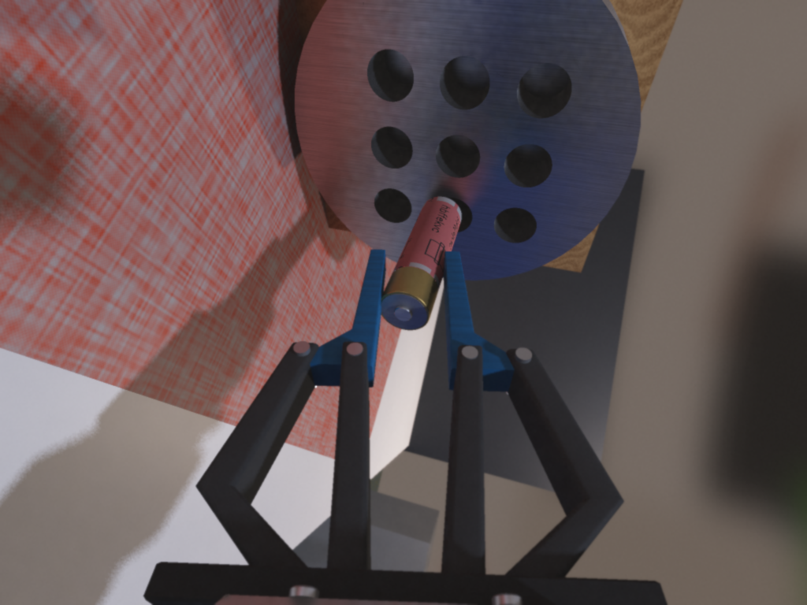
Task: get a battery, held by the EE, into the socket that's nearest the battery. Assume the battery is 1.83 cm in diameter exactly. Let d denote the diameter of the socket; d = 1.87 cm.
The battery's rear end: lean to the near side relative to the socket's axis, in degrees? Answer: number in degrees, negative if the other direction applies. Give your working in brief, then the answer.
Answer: If it were straight, the battery would be seen about 34° from end-on
It's seen about 33° from end-on
Its rear end leans 34 - 33 = 1° to the near side, so its tip points to the far side
Final answer: +1
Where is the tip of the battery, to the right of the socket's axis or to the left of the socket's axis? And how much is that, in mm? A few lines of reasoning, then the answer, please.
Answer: Tip at (441, 214), socket at (452, 215)
Gap along the axis ≈ 4.4 mm
Pushed straight in, it lands at (443, 209)
Its miss has a component of 10.2 px left
Scale that way ≈ 2.18 px/mm
Offset = 10.2 / 2.18 = 4.7 mm
Final answer: 4.7 mm left
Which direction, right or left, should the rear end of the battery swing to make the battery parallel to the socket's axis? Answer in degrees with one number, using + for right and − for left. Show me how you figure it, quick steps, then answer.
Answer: Tip at (441, 214)
50 mm back along its center line: (414, 284)
If it were straight, that would be at (412, 286)
The difference has a component of 1.5 px right
At about 2.71 px/mm, that's 1.5 / 2.71 = 0.6 mm
Its rear end leans asin(0.6 / 50) = 1° that way, so its tip points left
Final answer: -1
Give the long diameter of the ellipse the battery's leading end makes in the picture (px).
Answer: 40
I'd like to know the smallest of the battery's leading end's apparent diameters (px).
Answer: 34
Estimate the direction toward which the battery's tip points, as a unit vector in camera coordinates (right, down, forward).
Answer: [0.26, -0.65, 0.72]
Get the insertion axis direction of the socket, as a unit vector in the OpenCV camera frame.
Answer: [0.27, -0.66, 0.70]
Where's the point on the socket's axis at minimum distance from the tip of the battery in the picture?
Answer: (450, 221)
